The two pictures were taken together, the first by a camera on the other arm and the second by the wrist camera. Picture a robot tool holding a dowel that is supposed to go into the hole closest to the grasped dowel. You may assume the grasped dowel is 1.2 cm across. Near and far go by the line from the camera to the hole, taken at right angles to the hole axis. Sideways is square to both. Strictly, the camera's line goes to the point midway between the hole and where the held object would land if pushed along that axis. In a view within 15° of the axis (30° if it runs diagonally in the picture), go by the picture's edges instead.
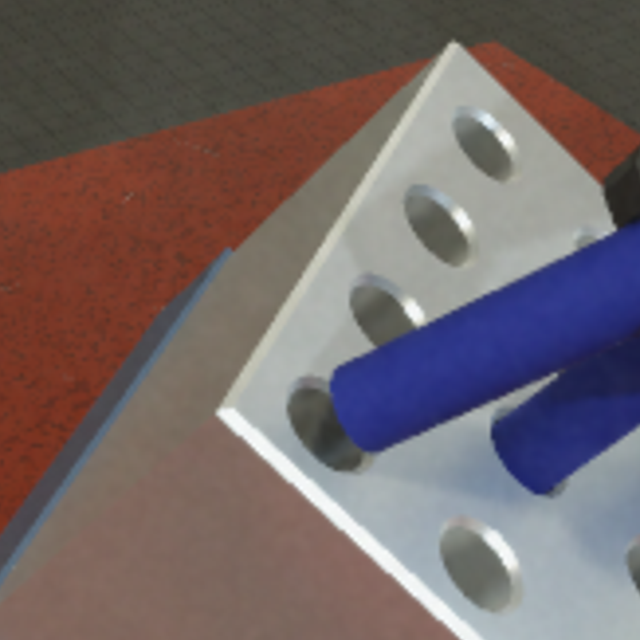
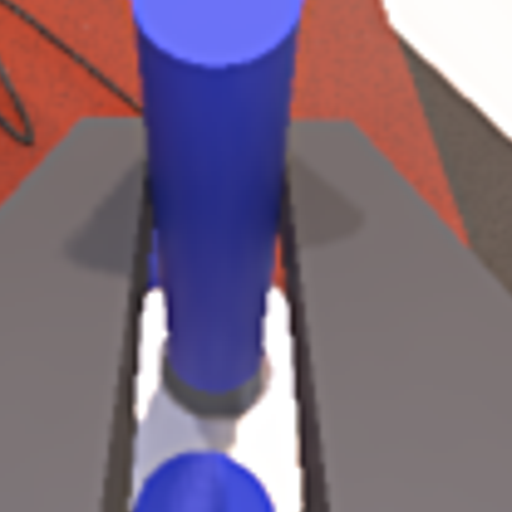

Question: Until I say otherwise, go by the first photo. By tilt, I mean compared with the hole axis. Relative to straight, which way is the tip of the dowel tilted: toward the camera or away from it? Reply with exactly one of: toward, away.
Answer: toward
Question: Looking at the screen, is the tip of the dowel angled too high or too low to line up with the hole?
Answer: Too high
